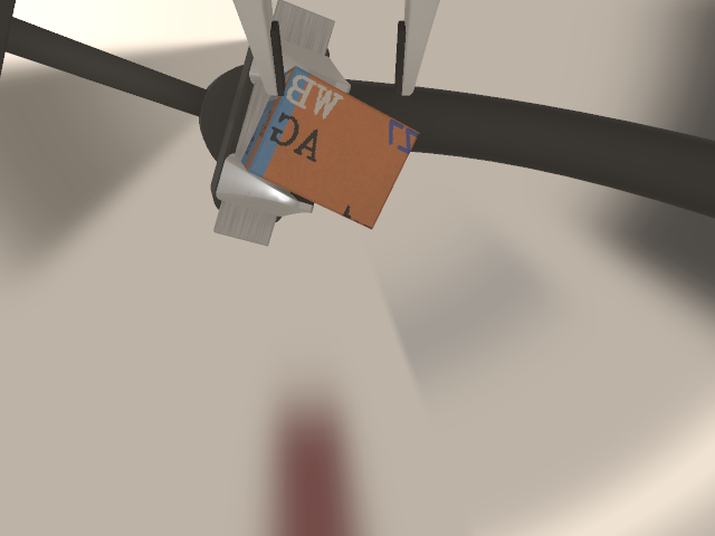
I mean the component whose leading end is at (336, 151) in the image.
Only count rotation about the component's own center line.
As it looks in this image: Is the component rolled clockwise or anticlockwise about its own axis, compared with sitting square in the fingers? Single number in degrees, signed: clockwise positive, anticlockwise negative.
8.5
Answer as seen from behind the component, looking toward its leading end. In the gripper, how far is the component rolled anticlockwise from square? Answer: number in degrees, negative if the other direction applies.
8.5
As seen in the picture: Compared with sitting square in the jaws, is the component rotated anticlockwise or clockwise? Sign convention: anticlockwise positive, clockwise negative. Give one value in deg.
-8.5
